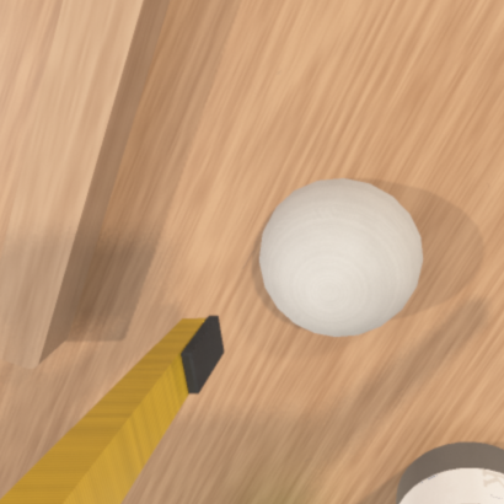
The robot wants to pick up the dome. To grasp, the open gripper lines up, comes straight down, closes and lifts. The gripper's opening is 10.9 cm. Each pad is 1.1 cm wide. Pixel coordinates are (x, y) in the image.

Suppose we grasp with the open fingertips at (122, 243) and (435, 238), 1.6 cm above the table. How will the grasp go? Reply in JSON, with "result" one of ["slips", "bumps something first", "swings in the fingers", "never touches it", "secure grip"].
{"result": "slips"}
